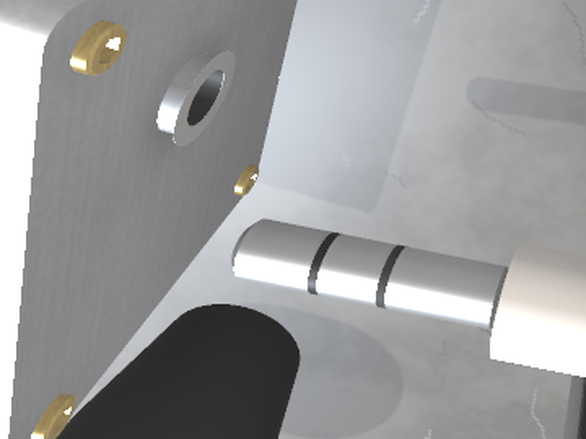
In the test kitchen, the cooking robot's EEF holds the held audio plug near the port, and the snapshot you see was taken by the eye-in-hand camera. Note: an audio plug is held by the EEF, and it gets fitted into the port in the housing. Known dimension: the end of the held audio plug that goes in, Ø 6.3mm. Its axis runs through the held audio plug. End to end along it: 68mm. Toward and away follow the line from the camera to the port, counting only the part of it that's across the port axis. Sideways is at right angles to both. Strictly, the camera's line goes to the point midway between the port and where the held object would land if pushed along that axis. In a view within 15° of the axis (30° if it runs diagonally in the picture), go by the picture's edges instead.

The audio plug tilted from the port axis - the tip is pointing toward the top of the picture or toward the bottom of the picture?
down
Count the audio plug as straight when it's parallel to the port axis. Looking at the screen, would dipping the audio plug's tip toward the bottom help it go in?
No
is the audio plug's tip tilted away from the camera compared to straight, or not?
yes
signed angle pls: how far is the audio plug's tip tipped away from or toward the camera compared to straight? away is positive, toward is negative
+12.4°
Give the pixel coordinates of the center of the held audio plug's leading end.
(244, 246)
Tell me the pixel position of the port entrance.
(205, 97)
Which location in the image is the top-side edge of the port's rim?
(221, 70)
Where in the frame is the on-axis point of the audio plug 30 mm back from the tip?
(507, 298)
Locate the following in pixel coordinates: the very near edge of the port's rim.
(196, 92)
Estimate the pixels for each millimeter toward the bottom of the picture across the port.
9.4
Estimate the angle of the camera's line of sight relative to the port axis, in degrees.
71.4 degrees
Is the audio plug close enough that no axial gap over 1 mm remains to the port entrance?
no
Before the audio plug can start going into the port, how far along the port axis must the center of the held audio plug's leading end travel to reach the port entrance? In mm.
11.2 mm
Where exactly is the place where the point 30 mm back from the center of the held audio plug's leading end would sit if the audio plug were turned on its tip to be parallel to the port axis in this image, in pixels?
(503, 315)
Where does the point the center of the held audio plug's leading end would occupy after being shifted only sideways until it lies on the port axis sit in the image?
(302, 126)
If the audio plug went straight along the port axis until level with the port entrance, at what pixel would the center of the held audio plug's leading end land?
(139, 219)
